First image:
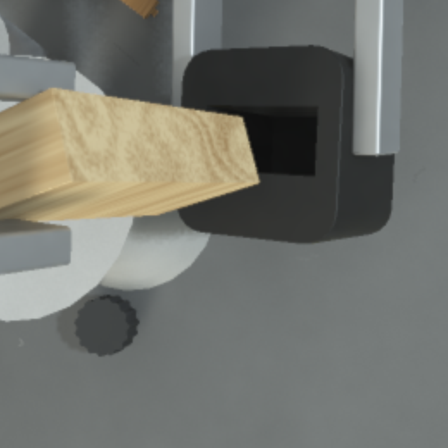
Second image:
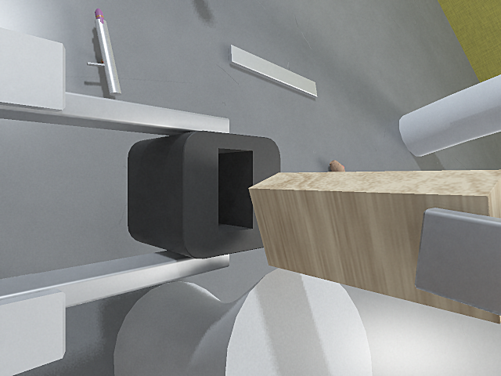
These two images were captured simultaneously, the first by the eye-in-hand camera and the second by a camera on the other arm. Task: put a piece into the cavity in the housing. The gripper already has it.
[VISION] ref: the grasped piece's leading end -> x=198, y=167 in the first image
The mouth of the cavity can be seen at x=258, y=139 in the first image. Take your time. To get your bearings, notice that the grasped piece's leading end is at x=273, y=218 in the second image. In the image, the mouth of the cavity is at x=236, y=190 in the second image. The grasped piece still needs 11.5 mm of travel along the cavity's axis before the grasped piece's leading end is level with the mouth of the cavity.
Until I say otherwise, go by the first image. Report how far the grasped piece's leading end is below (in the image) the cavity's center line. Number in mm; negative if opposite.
8

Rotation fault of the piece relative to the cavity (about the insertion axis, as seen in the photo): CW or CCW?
CCW

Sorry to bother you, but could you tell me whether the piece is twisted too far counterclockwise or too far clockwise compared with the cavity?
Counterclockwise

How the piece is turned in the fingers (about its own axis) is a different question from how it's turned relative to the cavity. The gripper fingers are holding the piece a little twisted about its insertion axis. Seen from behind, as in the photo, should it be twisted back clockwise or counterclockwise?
Clockwise

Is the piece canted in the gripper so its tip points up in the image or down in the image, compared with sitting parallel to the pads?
down

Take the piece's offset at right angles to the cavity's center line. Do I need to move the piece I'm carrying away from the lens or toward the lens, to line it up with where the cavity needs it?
I need to move it toward the lens.

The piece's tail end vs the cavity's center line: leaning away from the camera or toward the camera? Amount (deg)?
0°

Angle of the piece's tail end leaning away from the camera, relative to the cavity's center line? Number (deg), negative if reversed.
0

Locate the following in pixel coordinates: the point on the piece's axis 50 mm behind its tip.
x=68, y=162

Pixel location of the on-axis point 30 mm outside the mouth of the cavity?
x=198, y=132

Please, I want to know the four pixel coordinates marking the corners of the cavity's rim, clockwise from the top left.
x=207, y=105, x=318, y=105, x=314, y=176, x=203, y=170

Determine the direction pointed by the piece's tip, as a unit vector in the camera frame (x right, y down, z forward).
[0.58, 0.04, 0.81]

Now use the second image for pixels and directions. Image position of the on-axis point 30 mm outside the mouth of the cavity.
x=299, y=192

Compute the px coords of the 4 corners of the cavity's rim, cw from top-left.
x=218, y=148, x=252, y=150, x=252, y=228, x=218, y=233

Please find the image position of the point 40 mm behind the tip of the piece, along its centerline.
x=377, y=230

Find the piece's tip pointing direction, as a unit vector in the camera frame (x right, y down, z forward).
[-0.67, 0.00, 0.74]

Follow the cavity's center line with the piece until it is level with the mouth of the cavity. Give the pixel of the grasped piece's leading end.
x=251, y=215

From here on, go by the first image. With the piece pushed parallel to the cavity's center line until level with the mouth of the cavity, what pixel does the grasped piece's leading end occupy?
x=221, y=168
